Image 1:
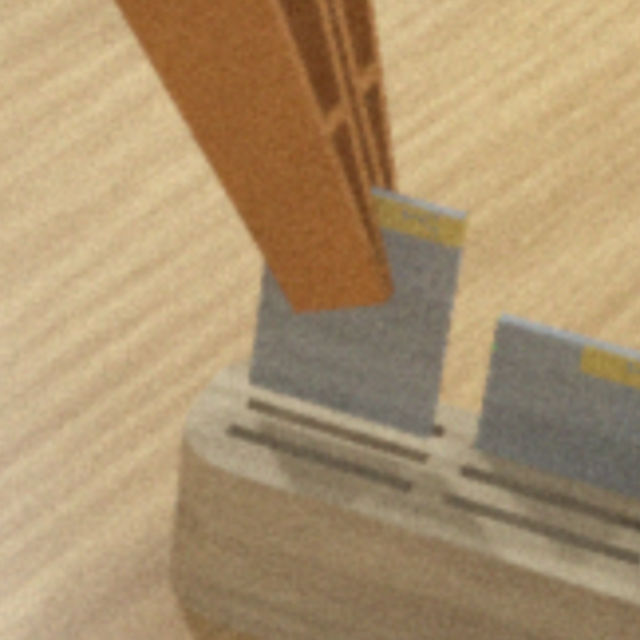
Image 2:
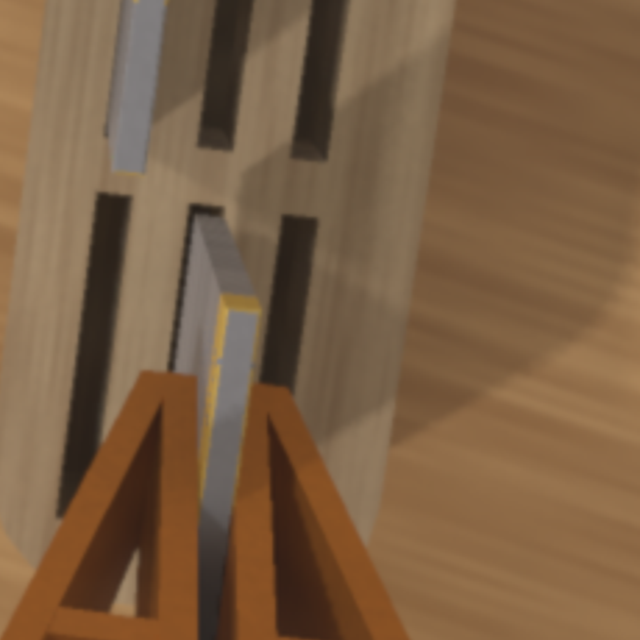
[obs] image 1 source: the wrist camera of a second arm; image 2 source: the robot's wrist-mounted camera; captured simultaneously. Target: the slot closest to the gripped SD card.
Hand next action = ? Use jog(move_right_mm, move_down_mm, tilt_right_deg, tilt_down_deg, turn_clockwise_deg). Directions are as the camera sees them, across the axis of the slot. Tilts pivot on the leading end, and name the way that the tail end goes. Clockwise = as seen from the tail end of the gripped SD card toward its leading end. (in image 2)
jog(0.0, 0.0, 0, 0, 0)
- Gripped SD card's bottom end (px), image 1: (339, 408)
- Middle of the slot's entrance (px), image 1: (336, 430)
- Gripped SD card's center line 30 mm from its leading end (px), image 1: (369, 204)
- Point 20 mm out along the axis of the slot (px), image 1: (355, 297)
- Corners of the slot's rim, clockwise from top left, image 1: (249, 397), (431, 454), (425, 465), (242, 407)
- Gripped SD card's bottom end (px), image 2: (187, 381)
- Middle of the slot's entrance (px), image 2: (185, 370)
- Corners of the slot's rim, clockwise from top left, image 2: (188, 202), (226, 206), (181, 534), (145, 530)
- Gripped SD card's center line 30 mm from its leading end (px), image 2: (213, 500)
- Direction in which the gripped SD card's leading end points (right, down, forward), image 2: [0.10, -0.16, 0.98]
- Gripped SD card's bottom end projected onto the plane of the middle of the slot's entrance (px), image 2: (185, 370)
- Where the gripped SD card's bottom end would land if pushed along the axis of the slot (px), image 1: (336, 431)
